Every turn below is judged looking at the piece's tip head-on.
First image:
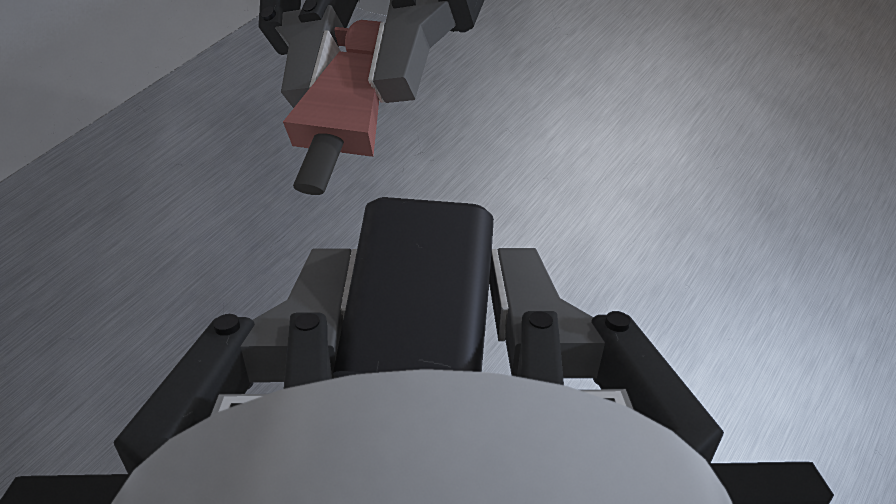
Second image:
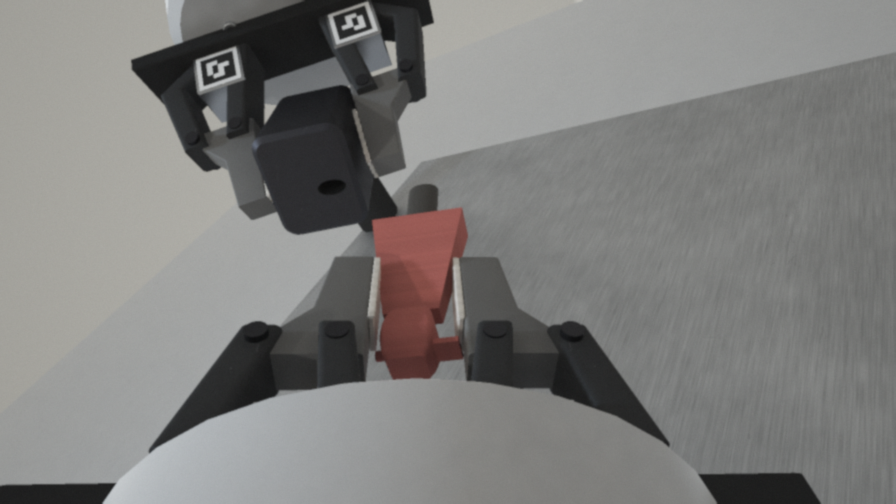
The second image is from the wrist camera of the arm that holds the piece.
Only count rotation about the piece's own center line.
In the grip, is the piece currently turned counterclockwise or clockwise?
clockwise

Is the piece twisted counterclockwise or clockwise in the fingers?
clockwise

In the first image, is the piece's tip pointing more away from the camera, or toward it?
toward
